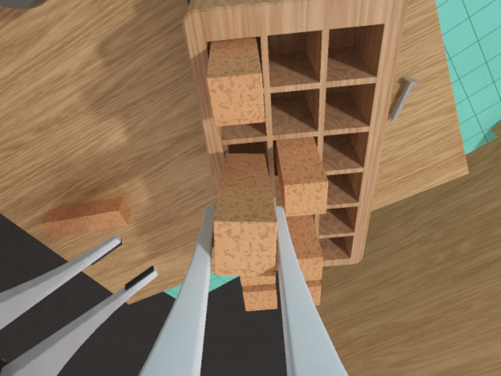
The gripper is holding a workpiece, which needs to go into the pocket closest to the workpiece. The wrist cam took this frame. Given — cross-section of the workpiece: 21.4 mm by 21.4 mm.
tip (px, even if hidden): [244, 171]
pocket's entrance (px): [246, 161]
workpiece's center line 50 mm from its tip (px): [244, 209]
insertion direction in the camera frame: [-0.04, -0.63, 0.77]
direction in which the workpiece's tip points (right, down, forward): [-0.01, -0.36, 0.93]
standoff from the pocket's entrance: 11 mm
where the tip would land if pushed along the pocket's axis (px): [244, 160]
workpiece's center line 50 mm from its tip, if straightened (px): [247, 238]
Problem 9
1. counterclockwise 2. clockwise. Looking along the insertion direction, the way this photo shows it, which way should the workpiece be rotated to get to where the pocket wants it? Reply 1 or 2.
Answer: 1
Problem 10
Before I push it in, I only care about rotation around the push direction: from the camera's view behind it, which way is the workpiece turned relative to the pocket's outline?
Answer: Clockwise
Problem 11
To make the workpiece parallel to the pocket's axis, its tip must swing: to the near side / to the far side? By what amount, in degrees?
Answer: near side, 19 degrees
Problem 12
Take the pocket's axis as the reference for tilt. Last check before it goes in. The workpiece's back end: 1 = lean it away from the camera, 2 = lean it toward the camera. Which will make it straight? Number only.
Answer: 1
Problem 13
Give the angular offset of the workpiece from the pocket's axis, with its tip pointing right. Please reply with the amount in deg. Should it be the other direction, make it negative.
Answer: +1
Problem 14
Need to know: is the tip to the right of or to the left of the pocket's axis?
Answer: left
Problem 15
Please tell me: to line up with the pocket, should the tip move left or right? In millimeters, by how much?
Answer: right, 1 mm
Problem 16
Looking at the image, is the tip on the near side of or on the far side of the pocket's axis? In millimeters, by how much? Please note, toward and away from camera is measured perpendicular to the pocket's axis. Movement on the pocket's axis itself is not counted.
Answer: near side, 1 mm
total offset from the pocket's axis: 2 mm
